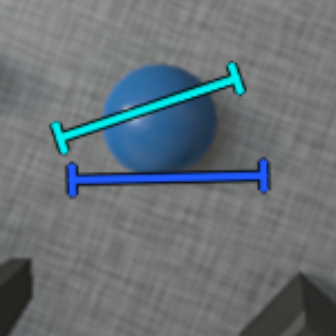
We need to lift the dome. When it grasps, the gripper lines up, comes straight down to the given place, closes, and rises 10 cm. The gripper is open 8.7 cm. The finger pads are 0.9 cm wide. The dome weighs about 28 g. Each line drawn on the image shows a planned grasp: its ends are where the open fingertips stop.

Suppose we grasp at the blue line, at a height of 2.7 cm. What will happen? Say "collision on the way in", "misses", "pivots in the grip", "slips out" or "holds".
misses
